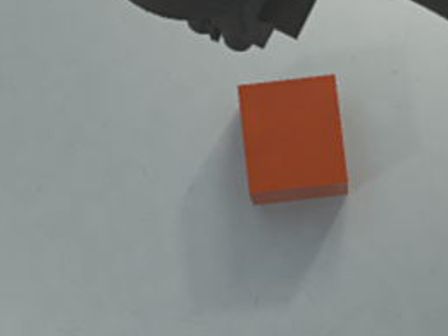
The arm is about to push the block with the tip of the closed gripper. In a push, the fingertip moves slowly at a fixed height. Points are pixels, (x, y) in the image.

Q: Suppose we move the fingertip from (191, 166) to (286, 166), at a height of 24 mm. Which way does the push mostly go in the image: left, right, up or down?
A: right

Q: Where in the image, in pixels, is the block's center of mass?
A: (293, 140)

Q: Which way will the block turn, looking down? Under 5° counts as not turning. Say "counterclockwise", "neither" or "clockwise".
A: counterclockwise
